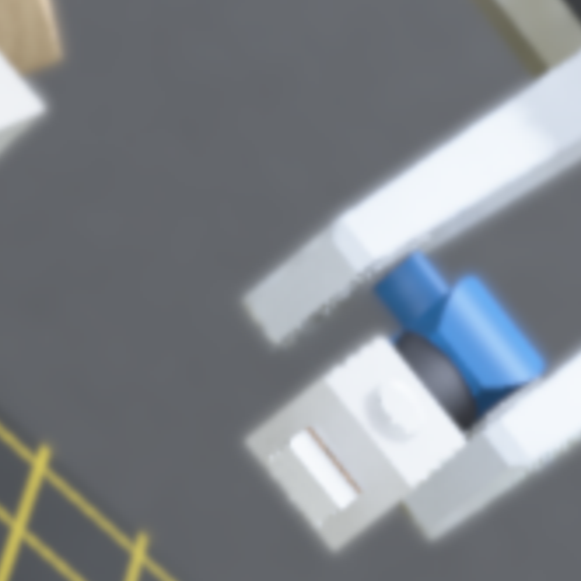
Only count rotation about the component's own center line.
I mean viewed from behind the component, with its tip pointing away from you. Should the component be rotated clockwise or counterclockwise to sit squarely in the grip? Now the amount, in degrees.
0°
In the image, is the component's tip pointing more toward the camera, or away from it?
toward
